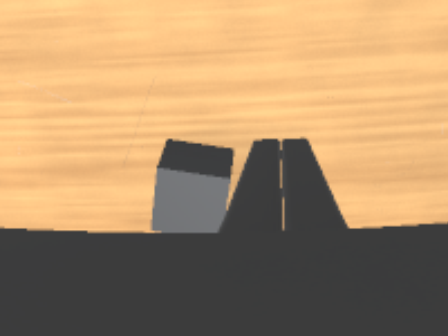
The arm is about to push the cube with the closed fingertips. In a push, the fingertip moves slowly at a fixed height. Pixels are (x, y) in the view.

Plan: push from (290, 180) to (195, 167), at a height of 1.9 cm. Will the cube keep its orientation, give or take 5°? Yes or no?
No

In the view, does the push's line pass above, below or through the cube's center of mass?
Above it

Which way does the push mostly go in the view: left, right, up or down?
left
